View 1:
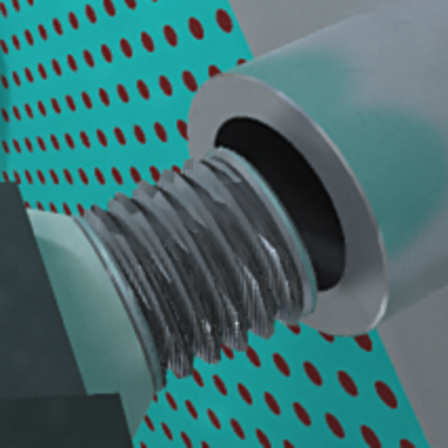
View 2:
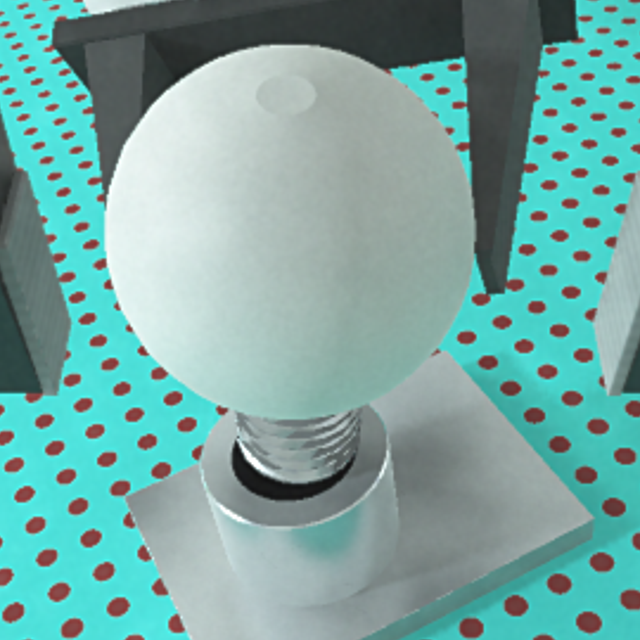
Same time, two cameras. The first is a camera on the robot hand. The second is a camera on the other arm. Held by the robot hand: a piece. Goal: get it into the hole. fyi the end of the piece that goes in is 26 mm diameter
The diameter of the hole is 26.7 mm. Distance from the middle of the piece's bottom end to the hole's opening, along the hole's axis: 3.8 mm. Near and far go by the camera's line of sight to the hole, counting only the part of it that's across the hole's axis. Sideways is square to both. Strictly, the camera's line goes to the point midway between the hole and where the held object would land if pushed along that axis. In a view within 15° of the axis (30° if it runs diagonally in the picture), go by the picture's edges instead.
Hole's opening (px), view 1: (274, 202)
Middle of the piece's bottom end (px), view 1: (263, 227)
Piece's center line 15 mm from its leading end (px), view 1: (173, 270)
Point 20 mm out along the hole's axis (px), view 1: (165, 257)
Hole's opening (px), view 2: (293, 450)
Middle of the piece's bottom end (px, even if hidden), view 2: (299, 432)
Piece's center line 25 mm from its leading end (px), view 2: (296, 362)
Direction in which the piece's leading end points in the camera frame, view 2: [-0.01, 0.55, 0.83]
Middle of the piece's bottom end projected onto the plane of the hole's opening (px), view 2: (302, 443)
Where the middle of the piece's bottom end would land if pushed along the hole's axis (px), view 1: (283, 217)
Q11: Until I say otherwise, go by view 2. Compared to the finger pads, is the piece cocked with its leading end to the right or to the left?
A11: Left
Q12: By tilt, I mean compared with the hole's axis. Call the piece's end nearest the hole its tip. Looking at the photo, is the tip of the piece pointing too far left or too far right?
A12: It's pointing too far left.
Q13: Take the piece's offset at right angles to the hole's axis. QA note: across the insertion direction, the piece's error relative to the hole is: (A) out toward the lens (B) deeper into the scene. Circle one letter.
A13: B
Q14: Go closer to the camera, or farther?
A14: Closer.
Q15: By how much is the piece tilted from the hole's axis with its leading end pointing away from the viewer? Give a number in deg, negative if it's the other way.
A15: 11
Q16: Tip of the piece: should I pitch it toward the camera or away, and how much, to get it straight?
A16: Toward, 11°
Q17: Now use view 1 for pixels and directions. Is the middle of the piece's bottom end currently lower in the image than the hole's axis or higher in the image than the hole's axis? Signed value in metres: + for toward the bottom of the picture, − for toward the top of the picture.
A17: 0.002
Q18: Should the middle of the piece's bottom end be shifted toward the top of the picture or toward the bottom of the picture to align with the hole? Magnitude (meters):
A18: 0.002 m up
